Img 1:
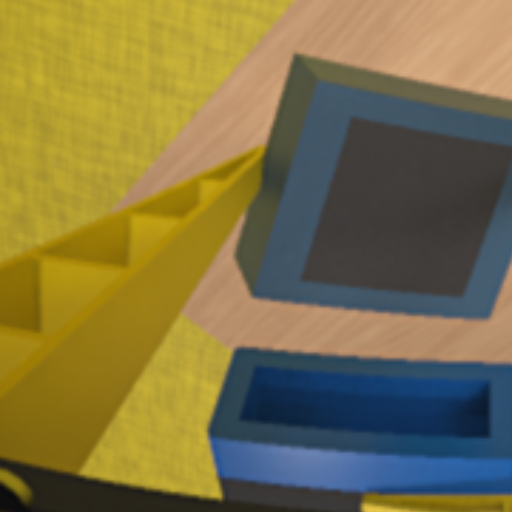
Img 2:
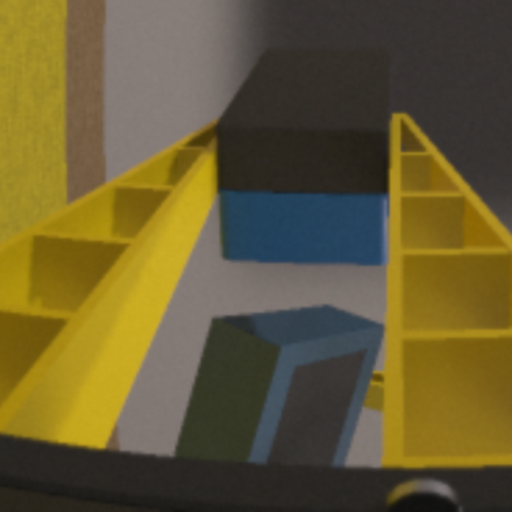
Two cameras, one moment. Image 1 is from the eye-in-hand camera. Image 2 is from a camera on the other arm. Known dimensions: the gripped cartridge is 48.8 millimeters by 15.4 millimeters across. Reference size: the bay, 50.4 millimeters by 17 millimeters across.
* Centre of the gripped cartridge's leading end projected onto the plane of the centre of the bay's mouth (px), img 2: (303, 198)
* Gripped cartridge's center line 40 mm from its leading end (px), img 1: (426, 104)
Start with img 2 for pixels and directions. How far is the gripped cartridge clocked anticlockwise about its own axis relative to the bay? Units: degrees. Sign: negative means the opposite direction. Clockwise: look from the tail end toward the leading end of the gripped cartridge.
25
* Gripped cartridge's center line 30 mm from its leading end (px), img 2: (270, 448)
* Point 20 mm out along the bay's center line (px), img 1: (362, 334)
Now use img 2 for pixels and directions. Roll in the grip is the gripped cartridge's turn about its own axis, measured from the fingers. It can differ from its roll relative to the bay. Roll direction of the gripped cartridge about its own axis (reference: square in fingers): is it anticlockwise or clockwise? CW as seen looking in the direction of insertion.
Anticlockwise
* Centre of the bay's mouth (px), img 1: (367, 403)
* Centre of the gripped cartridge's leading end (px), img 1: (363, 292)
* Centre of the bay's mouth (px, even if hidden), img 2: (319, 198)
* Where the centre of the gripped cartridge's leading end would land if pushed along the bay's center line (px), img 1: (369, 393)
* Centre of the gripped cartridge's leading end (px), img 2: (307, 322)
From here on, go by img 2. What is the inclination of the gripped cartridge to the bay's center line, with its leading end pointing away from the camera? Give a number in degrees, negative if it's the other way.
16
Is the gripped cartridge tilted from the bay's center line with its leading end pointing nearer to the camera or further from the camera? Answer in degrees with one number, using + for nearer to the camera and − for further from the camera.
-16
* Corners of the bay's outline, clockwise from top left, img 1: (254, 365), (490, 380), (490, 438), (238, 420)
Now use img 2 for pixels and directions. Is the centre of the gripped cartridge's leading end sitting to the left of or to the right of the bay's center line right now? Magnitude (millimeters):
Left, 3 mm
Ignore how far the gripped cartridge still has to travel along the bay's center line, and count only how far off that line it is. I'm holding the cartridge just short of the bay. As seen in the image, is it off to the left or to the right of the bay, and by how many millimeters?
To the left, 3 mm
